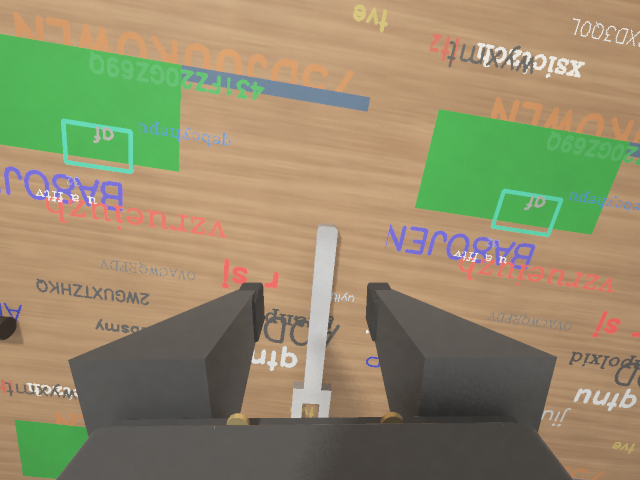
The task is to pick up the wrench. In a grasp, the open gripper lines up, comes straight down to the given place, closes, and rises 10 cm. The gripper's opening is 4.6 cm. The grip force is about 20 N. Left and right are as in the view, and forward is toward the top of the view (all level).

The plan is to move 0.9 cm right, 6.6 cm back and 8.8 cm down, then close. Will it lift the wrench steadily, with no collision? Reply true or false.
true

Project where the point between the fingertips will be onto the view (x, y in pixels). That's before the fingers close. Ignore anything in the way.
(327, 323)

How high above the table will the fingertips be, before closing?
0.5 cm
